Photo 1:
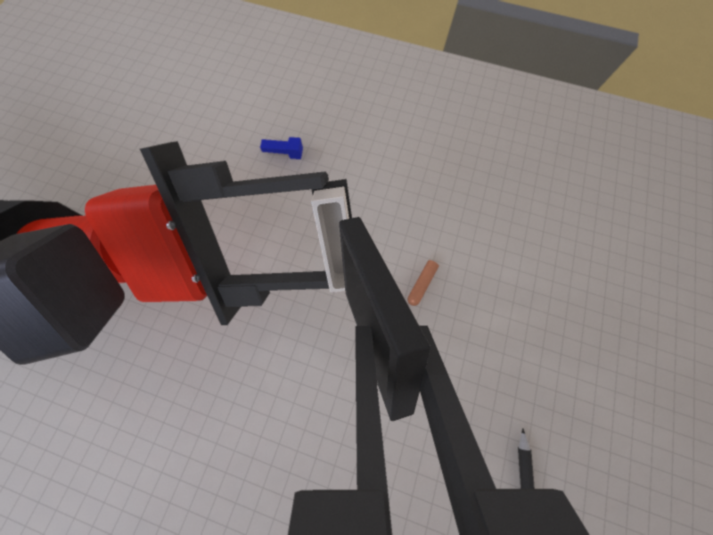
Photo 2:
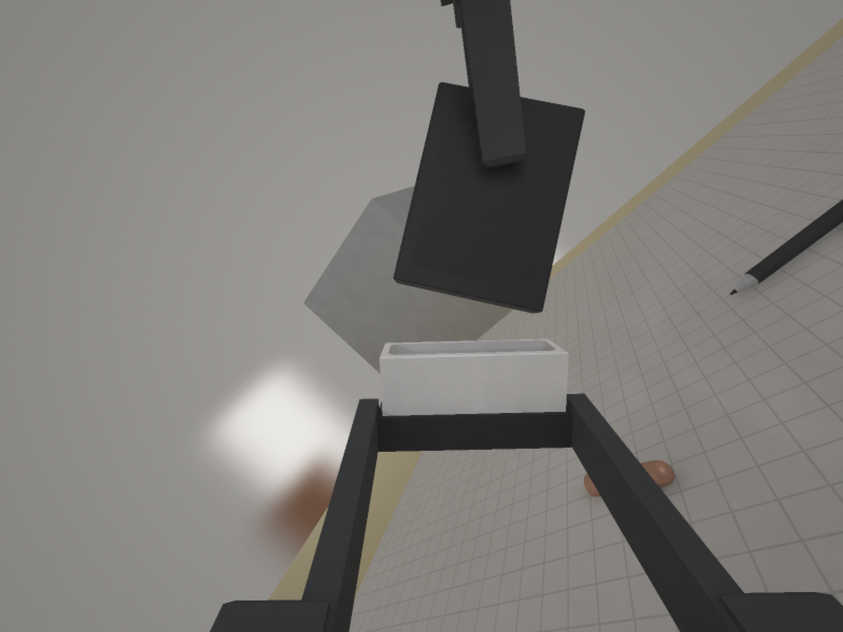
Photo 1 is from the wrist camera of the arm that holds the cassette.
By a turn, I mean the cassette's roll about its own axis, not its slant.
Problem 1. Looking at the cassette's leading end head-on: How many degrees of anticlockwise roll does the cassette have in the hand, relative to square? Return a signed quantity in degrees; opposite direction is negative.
-2.3
